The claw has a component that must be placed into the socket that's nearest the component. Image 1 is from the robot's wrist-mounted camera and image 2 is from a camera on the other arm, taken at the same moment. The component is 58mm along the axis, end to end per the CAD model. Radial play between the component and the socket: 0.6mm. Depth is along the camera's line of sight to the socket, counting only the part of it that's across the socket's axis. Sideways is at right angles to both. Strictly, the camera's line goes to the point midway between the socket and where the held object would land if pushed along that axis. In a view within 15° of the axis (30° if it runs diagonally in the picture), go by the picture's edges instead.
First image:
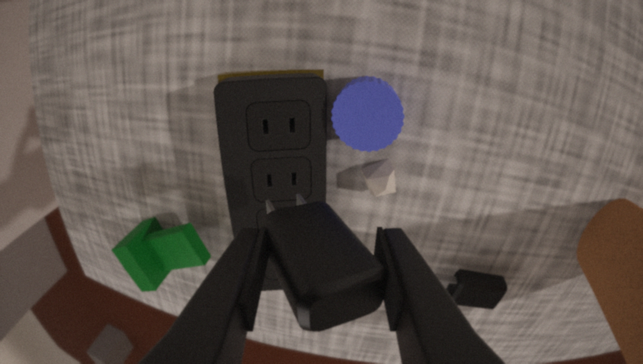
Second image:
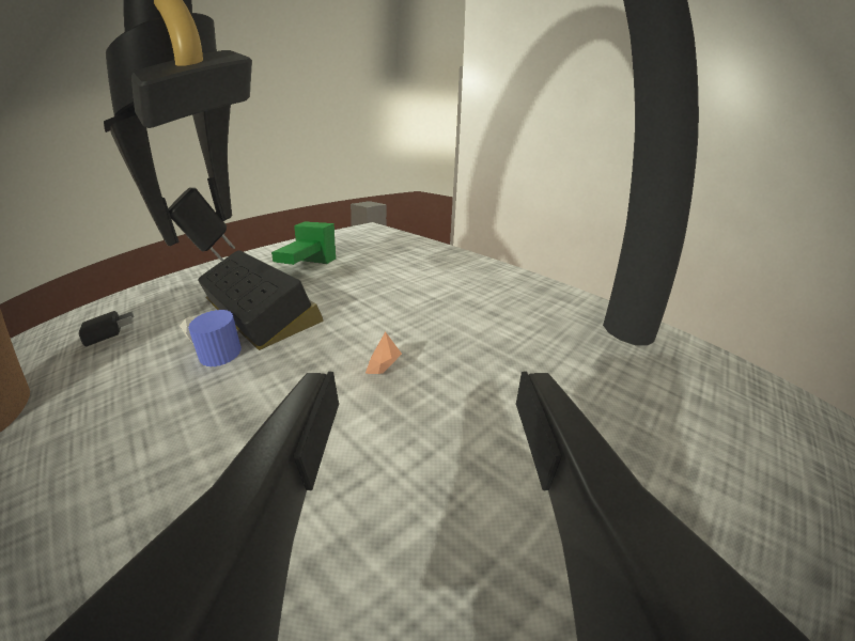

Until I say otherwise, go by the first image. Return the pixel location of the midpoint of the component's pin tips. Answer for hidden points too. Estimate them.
(283, 203)
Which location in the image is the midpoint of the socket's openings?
(281, 180)
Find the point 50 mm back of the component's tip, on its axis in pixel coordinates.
(335, 287)
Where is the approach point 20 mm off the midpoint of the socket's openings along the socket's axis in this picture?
(282, 199)
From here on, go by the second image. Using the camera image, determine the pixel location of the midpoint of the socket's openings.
(243, 285)
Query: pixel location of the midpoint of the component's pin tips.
(228, 254)
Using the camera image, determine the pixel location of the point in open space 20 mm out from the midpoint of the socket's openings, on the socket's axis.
(232, 265)
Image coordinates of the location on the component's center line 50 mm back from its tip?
(186, 206)
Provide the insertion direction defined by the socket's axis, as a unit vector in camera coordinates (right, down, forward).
[0.16, 0.73, 0.67]
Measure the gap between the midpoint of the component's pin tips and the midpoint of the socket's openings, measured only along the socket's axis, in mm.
32.2 mm
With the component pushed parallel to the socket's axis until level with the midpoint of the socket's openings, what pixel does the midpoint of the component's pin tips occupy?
(245, 287)
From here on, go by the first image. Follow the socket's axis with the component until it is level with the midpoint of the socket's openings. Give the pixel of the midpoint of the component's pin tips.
(281, 171)
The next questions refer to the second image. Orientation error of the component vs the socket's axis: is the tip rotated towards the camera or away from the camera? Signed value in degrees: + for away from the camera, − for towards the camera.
3
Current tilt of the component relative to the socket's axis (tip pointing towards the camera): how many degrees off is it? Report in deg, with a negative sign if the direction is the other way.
-3
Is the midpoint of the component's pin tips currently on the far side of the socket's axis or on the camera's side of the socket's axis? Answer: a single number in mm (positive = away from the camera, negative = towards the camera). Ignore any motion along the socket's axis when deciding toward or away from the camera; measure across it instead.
-4.7
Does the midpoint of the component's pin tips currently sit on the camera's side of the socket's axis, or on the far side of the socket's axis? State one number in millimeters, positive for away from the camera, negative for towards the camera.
-4.7
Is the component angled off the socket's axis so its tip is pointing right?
Yes
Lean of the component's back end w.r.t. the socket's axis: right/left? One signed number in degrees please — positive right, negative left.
-14
